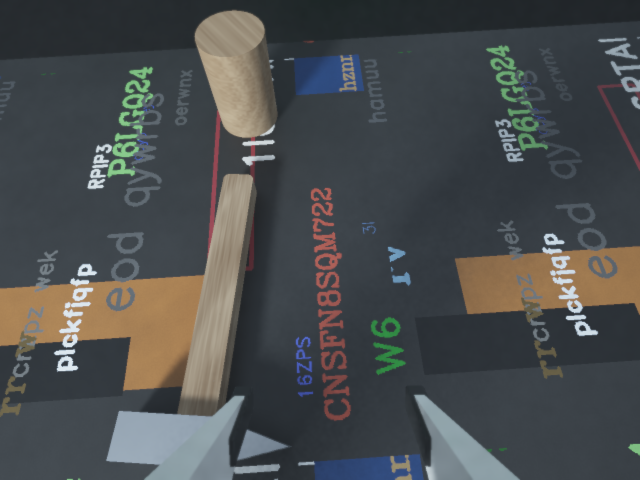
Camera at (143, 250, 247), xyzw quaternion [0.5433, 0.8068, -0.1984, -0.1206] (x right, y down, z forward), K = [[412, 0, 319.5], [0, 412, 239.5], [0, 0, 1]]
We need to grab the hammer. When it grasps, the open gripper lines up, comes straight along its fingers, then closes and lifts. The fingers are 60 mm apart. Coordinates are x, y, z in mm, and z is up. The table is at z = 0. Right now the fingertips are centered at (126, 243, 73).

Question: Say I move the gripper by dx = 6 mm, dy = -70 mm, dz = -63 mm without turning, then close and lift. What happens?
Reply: It's held firmly, and lifts cleanly.

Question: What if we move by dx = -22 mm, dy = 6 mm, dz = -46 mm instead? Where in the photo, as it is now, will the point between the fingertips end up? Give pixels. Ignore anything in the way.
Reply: (356, 369)
